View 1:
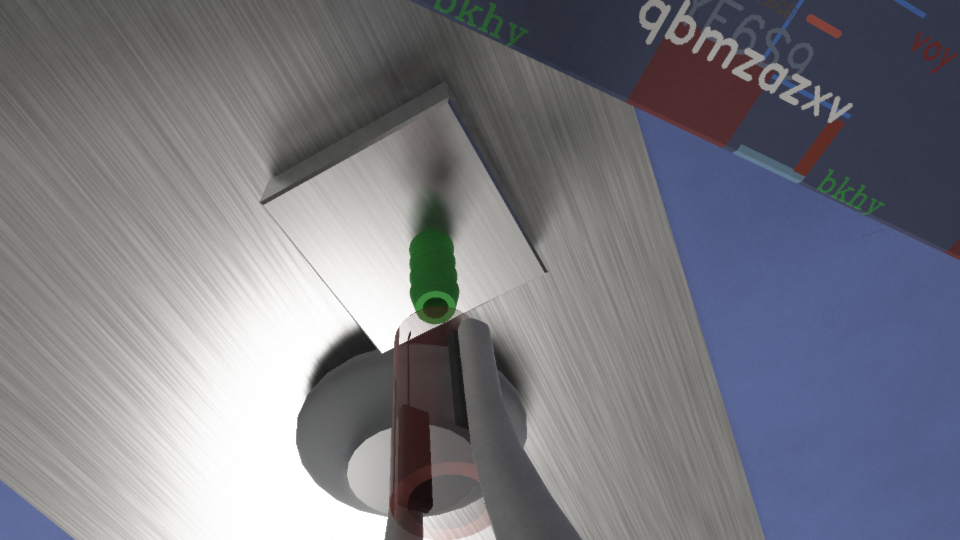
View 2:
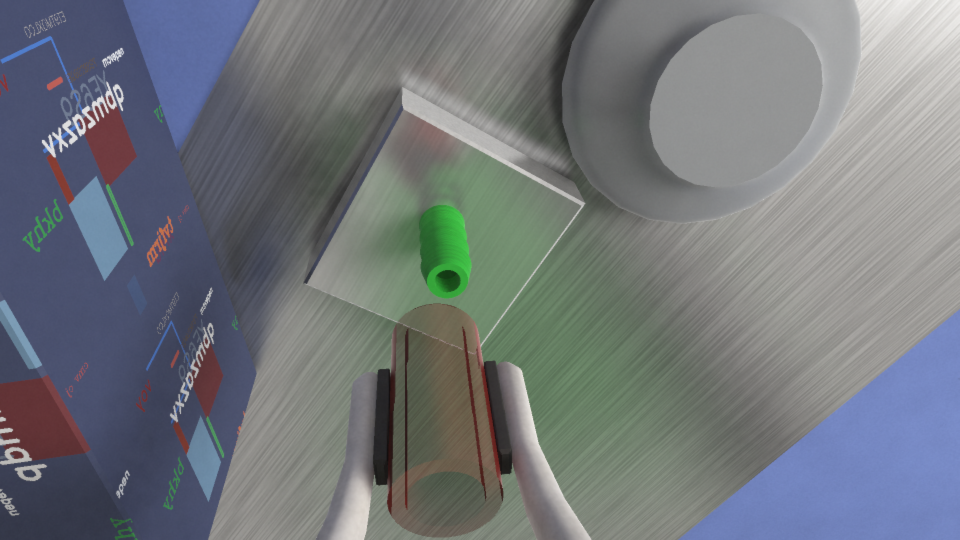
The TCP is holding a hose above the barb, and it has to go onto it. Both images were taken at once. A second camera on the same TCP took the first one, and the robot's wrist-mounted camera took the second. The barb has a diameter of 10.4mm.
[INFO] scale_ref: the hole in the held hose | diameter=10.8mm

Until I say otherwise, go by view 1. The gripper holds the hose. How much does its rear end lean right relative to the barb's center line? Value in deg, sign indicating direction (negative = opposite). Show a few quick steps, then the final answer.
Leading end at (437, 341)
30 mm back along its center line: (446, 473)
If it were straight, that would be at (446, 473)
The difference has a component of 0.2 px left
At about 7.22 px/mm, that's 0.2 / 7.22 = 0.0 mm
Its rear end leans asin(0.0 / 30) = 0° that way
Final answer: 0
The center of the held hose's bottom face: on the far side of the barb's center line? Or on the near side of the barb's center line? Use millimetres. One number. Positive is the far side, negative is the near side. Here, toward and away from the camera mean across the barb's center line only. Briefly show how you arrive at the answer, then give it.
View 1: leading end at (437, 341), barb at (435, 307)
View 2: leading end at (435, 338), barb at (447, 281)
Let g be the gap along the axis, d the offset away from view 1's camera, and s the offset to the right in view 1
s ≈ 0.0 mm
In view 1 it looks 5.9 mm out along the axis: 0.57 g + 0.82 d = 5.9
In view 2 it looks 9.9 mm out along the axis: 0.54 g - 0.41 d - 0.74 s = 9.9
Solving: g = 15.6 mm, d = -3.6 mm
Final answer: -3.6
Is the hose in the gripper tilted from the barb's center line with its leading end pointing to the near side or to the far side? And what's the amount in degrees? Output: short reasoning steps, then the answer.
If it were straight, the hose would be seen about 38° from end-on
It's seen about 38° from end-on
Its rear end leans 38 - 38 = 0°
Final answer: 0°
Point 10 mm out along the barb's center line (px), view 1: (437, 338)
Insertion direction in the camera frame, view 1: [-0.10, -0.51, 0.85]
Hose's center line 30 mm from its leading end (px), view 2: (443, 470)
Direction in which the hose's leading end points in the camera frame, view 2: [-0.10, -0.51, 0.85]
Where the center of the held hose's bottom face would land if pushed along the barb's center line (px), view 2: (432, 290)
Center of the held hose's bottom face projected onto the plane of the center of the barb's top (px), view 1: (434, 292)
